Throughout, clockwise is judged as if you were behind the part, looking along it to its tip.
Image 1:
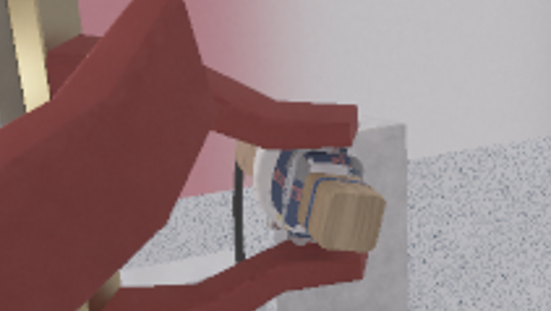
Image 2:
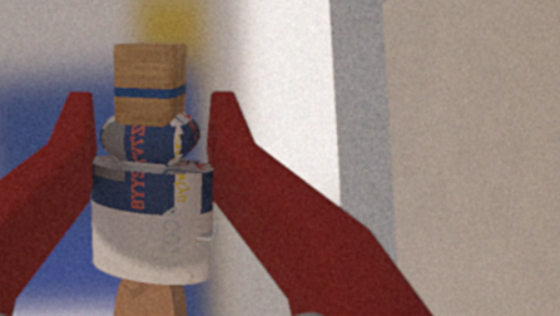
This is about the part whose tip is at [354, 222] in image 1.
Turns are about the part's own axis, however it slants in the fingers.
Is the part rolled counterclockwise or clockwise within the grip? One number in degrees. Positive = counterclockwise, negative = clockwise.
18
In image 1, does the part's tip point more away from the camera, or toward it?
toward
